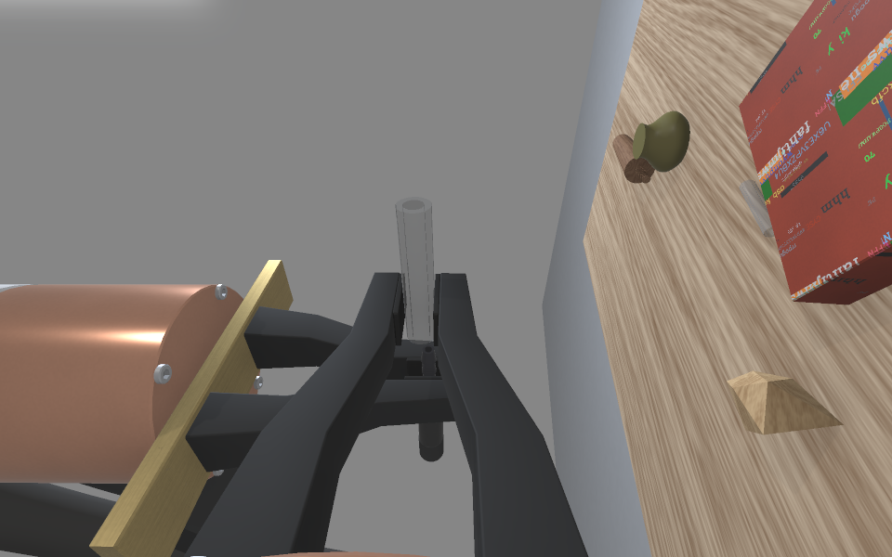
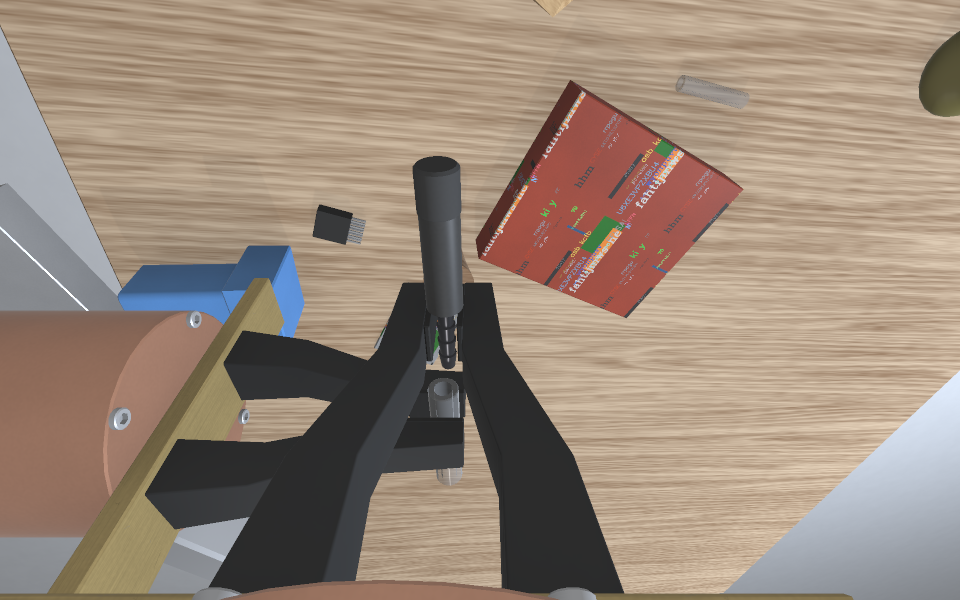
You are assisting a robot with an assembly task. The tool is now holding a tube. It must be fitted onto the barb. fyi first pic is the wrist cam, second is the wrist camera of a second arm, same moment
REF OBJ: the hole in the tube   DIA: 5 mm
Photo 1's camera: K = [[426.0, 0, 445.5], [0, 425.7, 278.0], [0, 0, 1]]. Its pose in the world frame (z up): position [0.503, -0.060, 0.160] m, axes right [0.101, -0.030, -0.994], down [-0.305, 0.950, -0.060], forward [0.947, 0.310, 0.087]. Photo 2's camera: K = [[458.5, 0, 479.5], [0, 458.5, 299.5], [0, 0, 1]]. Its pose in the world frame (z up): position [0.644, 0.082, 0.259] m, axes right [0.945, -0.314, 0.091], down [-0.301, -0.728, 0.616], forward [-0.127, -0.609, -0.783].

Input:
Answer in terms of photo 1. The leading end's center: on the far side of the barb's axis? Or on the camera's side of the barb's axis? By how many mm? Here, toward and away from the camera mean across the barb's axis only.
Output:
1.5 mm to the camera's side
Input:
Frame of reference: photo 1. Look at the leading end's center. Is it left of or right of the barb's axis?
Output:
left
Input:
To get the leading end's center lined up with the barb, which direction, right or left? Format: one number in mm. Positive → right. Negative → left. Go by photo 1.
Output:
+1.8
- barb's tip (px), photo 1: (428, 349)
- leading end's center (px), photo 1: (421, 334)
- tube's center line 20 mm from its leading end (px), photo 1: (418, 277)
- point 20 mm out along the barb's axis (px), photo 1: (426, 297)
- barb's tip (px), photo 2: (448, 364)
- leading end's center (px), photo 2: (443, 388)
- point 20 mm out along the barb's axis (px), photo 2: (451, 412)
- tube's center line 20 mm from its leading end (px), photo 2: (446, 434)
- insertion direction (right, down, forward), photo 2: [0.00, -0.78, -0.62]
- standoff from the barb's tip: 7.6 mm
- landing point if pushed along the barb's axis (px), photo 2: (441, 369)
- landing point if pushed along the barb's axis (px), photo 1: (422, 353)
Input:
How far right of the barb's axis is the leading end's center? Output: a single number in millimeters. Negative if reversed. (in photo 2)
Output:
-1.8
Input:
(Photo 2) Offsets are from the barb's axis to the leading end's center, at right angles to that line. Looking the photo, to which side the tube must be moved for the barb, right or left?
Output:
Right
